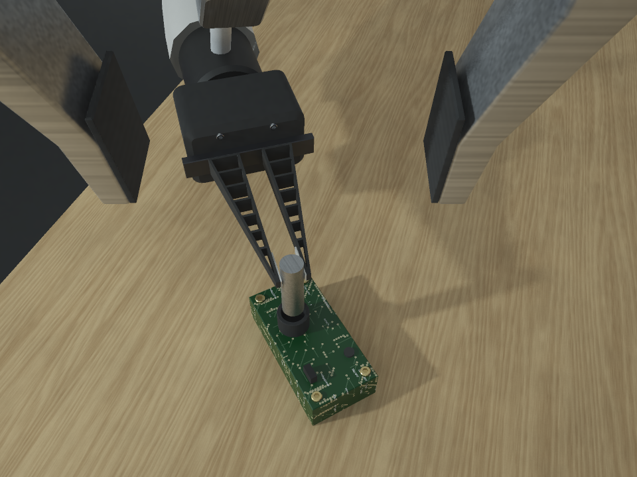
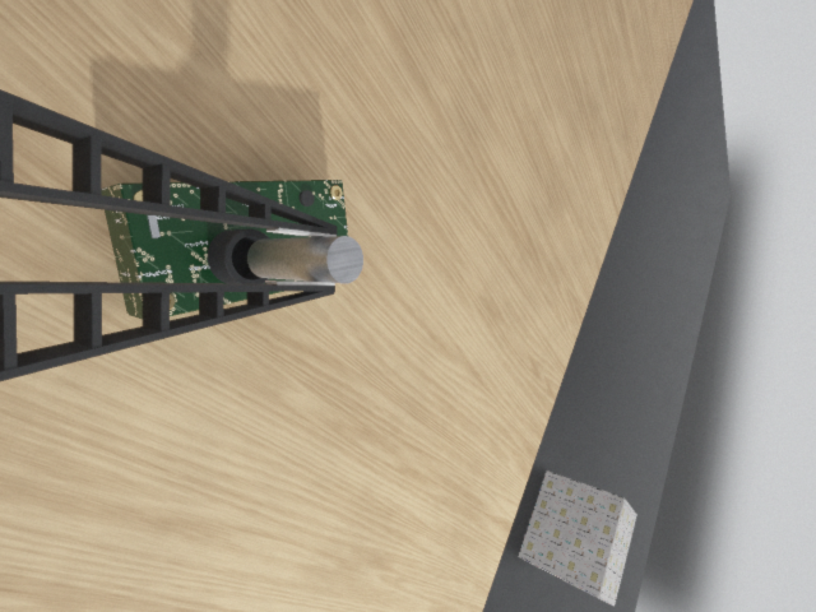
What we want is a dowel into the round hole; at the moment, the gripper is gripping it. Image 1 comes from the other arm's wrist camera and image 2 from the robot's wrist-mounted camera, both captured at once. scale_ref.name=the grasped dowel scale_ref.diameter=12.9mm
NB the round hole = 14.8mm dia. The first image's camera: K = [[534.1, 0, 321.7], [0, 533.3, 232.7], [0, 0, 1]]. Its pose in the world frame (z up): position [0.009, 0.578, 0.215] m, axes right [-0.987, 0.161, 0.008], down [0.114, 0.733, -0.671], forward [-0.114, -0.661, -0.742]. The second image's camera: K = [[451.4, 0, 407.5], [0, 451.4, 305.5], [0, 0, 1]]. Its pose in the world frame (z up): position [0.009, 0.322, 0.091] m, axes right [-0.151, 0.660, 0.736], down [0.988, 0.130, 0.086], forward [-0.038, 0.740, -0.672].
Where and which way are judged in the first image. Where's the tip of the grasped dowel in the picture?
[293, 307]
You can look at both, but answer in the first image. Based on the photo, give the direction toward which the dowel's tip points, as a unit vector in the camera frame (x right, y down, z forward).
[-0.02, 0.66, 0.75]
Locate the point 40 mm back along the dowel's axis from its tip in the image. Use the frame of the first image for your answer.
[291, 264]
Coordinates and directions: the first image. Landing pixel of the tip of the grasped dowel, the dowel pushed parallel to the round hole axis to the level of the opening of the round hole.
[293, 313]
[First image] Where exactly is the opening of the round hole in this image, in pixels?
[293, 311]
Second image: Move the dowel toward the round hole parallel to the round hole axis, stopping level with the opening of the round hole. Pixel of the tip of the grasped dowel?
[255, 258]
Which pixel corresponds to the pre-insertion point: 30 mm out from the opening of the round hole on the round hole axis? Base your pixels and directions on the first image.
[291, 281]
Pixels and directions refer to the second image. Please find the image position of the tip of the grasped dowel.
[265, 258]
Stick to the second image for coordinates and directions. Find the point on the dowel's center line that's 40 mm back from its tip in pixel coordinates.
[343, 259]
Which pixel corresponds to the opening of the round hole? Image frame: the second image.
[252, 258]
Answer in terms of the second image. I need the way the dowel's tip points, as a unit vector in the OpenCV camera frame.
[-0.75, -0.08, 0.66]
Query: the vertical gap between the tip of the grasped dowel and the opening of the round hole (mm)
6 mm
